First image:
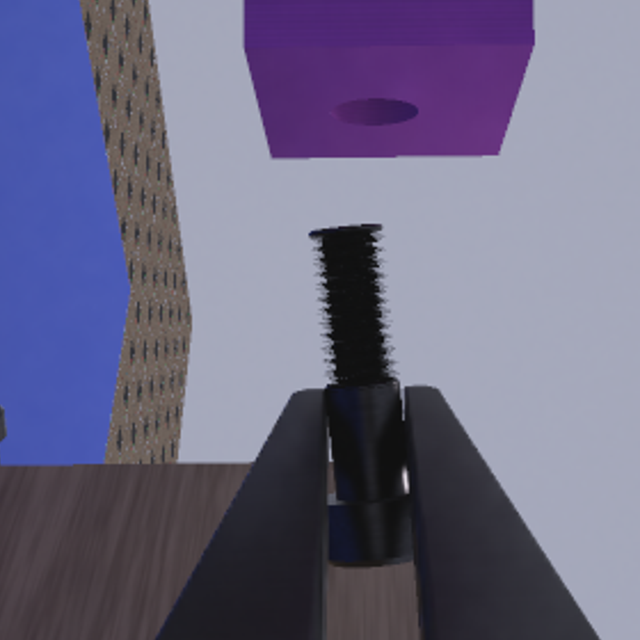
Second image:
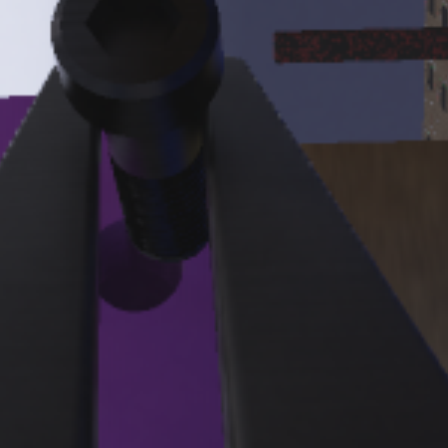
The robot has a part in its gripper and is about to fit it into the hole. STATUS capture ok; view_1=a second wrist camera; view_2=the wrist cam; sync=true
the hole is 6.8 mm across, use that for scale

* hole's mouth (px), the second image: (135, 263)

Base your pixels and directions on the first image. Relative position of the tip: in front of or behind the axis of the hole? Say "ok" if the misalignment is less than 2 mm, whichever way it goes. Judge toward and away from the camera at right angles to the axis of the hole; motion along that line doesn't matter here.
ok

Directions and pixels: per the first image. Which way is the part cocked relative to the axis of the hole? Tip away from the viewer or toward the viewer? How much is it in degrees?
10 degrees toward

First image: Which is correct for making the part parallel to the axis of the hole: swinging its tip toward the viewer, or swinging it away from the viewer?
away
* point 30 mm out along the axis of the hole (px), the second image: (135, 126)
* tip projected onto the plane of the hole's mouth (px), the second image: (168, 258)
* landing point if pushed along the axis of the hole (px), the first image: (344, 114)
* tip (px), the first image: (345, 227)
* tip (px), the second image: (170, 223)
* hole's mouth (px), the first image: (374, 112)
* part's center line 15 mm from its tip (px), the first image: (366, 422)
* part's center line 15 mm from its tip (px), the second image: (150, 113)
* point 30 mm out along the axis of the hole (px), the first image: (380, 502)
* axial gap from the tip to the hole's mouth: 9.0 mm

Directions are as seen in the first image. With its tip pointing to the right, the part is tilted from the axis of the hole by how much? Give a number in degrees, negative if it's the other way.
-5

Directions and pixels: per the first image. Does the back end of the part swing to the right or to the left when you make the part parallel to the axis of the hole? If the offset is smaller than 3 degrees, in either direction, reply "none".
left
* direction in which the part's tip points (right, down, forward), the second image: [0.09, 0.54, 0.84]

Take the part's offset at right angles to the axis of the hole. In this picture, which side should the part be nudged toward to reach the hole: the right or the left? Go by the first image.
It should be nudged toward the right.

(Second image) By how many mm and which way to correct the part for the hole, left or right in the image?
2.3 mm left

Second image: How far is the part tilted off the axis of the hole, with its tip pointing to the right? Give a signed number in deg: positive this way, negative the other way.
+6
